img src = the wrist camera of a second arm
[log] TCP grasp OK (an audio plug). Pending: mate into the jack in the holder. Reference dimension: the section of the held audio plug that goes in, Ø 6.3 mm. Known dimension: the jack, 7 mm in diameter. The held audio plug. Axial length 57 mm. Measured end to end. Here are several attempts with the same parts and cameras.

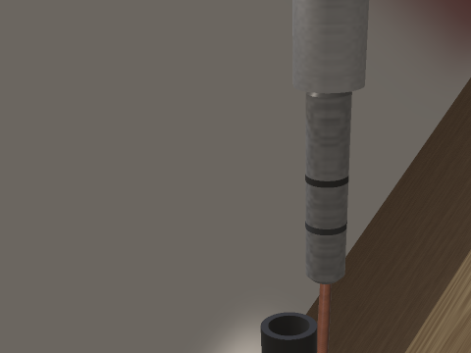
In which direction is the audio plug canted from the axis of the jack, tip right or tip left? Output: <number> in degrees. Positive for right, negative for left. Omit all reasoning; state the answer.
0
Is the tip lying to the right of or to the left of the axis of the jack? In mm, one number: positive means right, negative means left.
+6.0
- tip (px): (325, 277)
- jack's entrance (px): (288, 325)
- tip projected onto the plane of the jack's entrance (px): (324, 325)
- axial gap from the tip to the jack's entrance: 8.8 mm

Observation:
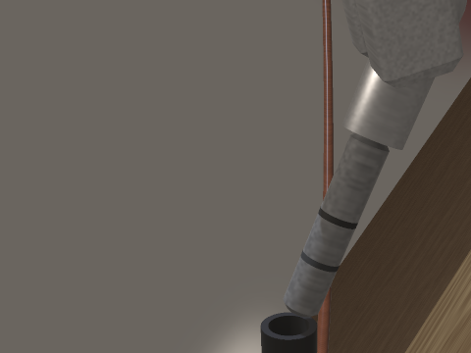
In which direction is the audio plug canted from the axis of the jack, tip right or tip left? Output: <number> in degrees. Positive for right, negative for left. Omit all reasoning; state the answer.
-21
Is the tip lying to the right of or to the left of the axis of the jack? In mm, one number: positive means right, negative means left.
+1.7
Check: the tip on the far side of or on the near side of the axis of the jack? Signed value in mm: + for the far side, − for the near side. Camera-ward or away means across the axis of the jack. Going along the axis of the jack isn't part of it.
-0.1
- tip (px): (298, 310)
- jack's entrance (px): (288, 325)
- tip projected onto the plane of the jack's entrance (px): (299, 325)
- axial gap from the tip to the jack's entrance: 2.9 mm

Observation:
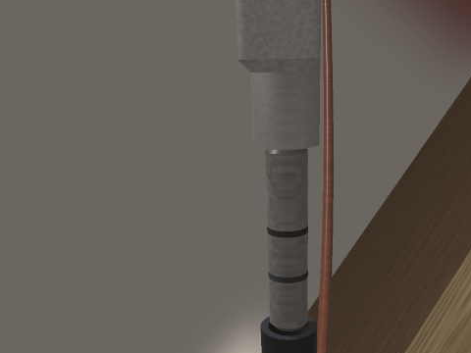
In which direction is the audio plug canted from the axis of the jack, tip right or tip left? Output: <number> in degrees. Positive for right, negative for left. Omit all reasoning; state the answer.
0
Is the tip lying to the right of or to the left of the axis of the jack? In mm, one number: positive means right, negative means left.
0.0
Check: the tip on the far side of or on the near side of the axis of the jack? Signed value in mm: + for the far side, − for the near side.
-0.3
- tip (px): (288, 325)
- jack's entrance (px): (288, 325)
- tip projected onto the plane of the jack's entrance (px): (288, 326)
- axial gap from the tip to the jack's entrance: 0.2 mm

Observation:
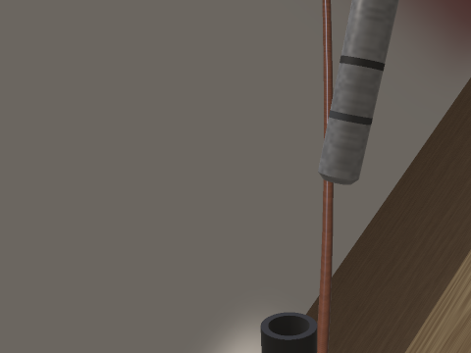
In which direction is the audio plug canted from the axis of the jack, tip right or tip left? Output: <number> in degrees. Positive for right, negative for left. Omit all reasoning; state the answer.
-11
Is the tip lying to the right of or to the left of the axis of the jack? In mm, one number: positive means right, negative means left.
+7.6
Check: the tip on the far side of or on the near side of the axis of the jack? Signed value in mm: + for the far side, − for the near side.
+1.7
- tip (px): (337, 181)
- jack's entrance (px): (288, 325)
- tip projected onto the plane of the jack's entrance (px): (333, 321)
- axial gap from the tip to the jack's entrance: 24.3 mm

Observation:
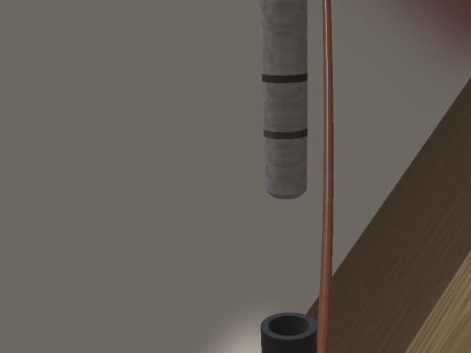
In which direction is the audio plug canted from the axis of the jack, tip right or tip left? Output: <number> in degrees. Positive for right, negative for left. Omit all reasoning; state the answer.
0
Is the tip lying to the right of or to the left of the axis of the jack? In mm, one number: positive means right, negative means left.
-0.1
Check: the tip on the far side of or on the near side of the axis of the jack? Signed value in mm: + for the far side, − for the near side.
+0.3
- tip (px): (286, 195)
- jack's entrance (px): (288, 325)
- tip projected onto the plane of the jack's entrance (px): (288, 324)
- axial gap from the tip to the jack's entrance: 22.6 mm

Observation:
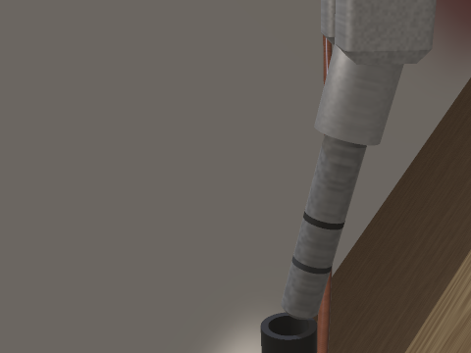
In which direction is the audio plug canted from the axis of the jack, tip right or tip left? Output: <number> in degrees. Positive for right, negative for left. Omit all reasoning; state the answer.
-14
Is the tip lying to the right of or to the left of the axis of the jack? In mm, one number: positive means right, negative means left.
+1.6
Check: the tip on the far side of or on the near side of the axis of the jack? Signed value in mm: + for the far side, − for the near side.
-0.5
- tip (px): (298, 312)
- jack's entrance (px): (288, 325)
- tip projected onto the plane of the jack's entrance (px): (298, 326)
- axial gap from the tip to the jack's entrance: 2.7 mm

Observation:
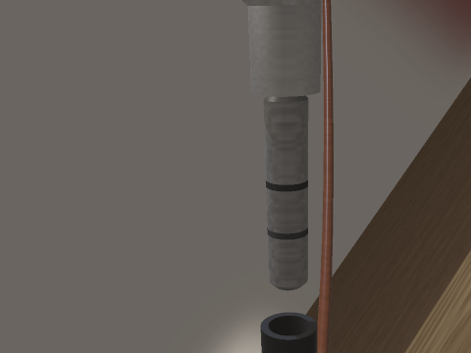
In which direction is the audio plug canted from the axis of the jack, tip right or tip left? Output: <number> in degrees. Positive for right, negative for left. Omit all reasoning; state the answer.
0
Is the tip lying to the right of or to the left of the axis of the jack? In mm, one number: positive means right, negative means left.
0.0
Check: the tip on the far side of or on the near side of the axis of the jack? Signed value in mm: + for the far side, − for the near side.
0.0
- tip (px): (288, 284)
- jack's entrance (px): (288, 325)
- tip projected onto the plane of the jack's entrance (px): (288, 325)
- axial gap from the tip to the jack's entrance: 7.6 mm

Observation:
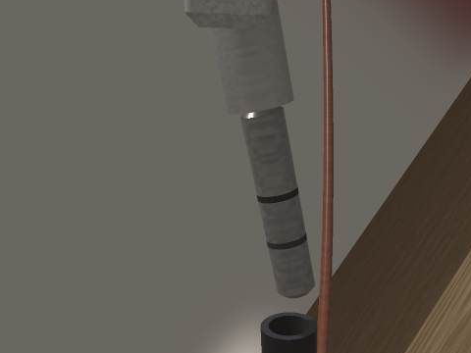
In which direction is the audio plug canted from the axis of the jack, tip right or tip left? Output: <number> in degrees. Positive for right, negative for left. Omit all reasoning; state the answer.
+10
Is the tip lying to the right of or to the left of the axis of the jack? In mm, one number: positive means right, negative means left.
+1.4
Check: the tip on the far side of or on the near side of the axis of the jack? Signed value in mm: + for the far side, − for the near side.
+0.2
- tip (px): (296, 292)
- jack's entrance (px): (288, 325)
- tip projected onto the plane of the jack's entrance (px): (297, 324)
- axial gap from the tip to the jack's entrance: 6.2 mm
